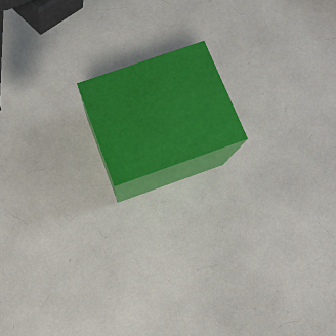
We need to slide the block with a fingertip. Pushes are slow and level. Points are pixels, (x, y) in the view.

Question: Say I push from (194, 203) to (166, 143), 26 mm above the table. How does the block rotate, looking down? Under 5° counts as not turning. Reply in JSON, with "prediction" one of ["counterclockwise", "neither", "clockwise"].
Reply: {"prediction": "neither"}
